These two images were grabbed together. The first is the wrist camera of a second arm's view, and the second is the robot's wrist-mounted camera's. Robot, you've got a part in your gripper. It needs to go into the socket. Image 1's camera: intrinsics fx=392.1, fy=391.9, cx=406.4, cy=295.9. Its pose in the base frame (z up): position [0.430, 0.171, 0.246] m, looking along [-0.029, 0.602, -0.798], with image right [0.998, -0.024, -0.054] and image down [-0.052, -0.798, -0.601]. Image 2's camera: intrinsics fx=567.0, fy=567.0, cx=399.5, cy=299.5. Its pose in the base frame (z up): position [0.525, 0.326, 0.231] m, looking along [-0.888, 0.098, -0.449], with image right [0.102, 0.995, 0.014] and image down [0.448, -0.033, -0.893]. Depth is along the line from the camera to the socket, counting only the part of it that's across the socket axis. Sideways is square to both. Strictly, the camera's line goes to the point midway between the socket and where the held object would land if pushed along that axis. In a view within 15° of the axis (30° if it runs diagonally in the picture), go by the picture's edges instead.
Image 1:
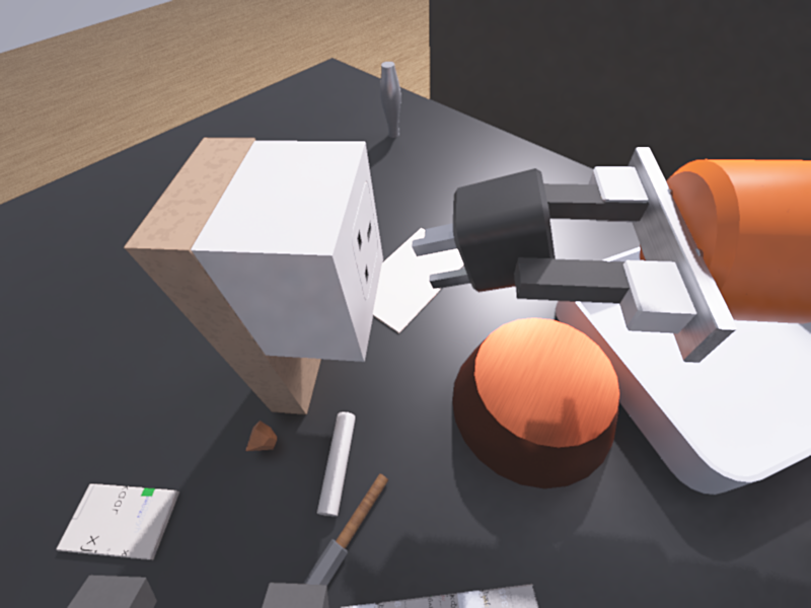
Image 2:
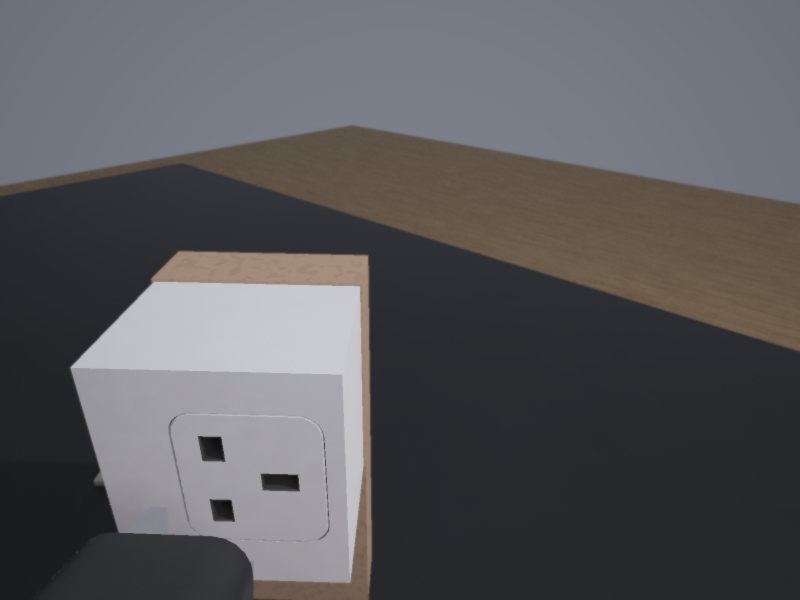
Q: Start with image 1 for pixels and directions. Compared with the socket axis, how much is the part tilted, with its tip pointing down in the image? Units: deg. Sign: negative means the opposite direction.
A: 13

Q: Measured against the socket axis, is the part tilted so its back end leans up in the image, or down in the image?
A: Up

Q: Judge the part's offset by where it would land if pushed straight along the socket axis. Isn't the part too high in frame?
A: No

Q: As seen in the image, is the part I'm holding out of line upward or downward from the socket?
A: downward

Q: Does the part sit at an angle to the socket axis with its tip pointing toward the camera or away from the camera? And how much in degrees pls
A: Away, 13°

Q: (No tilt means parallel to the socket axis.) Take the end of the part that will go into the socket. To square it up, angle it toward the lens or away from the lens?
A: Toward the lens

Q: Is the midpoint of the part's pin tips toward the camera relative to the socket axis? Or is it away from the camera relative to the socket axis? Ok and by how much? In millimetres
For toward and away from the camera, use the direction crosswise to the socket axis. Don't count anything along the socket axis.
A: Toward, 4 mm

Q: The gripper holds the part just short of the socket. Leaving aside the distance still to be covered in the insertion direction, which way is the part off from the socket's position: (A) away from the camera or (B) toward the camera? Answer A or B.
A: B
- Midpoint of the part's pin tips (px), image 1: x=423, y=250
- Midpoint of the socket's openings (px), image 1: x=366, y=242
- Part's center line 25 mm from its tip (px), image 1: x=479, y=239
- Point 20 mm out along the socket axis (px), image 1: x=409, y=244
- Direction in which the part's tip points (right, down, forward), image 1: [-0.93, 0.15, 0.34]
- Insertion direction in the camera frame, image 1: [-0.99, -0.05, 0.10]
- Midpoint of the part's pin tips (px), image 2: x=203, y=565
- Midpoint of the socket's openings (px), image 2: x=252, y=481
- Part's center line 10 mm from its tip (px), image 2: x=186, y=595
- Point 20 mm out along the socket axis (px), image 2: x=230, y=543
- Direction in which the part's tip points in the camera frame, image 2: [0.01, -0.15, 0.99]
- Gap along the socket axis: 27 mm
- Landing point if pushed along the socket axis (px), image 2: x=236, y=479
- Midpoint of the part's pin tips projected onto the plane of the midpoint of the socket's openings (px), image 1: x=365, y=248
